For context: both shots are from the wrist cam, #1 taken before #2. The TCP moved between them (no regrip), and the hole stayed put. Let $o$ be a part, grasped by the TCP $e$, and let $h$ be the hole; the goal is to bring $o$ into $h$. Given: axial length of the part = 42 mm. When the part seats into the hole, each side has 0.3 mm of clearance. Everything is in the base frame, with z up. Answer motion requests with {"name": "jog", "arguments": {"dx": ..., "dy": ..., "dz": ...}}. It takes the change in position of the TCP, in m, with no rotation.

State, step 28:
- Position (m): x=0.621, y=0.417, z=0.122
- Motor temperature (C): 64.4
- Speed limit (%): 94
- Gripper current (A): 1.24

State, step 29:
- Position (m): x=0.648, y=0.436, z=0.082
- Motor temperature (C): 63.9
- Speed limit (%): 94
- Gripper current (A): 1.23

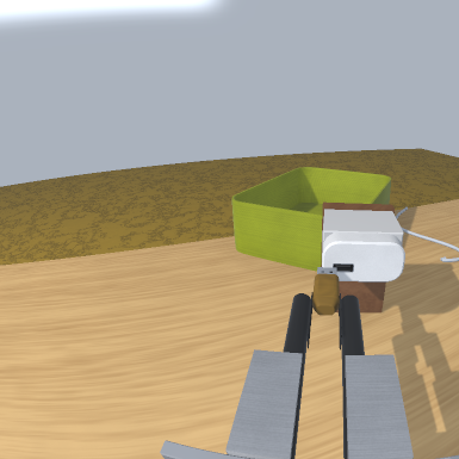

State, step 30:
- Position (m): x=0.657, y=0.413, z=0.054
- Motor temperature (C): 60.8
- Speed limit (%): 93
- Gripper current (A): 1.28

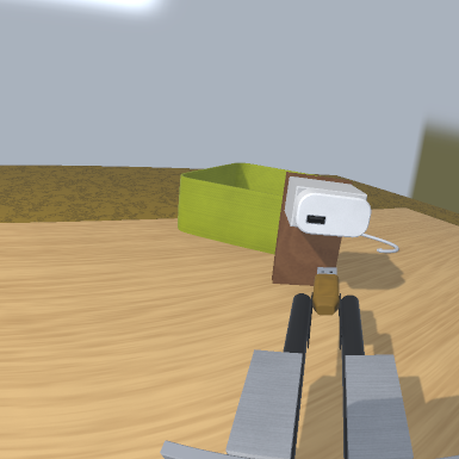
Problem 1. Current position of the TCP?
x=0.657, y=0.413, z=0.054

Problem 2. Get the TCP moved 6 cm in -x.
{"name": "jog", "arguments": {"dx": -0.060, "dy": 0.000, "dz": 0.000}}

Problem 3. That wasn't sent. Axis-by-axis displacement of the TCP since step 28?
x=0.036, y=-0.004, z=-0.068
